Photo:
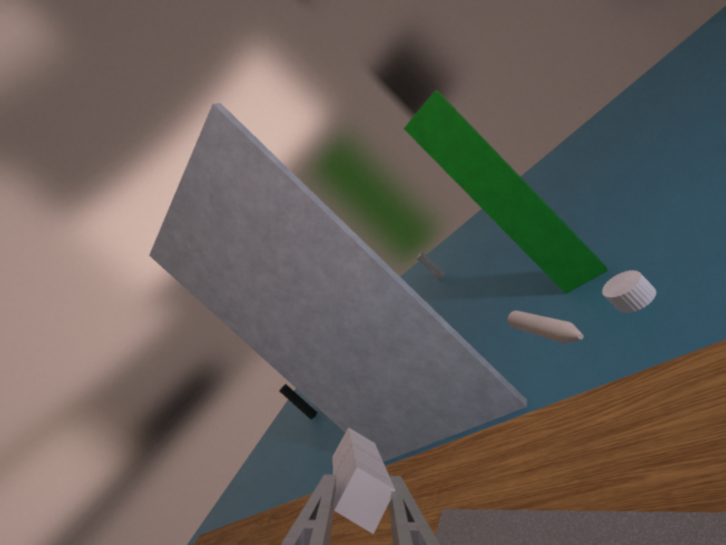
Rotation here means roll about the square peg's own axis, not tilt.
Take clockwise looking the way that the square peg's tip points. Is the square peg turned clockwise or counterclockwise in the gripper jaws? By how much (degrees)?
Clockwise, 29°
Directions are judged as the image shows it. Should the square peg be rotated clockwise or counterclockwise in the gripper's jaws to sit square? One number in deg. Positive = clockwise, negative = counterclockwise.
-29
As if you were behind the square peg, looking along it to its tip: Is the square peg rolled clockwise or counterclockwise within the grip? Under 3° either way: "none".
Clockwise
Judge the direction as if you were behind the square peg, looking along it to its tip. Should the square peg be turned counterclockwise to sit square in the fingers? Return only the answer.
Yes
